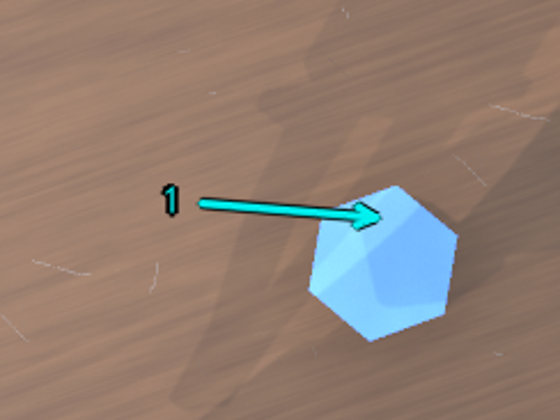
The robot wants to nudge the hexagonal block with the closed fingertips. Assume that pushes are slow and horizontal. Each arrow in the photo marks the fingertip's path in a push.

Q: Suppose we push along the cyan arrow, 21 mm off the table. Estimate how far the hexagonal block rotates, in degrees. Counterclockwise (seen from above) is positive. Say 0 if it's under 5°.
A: -34
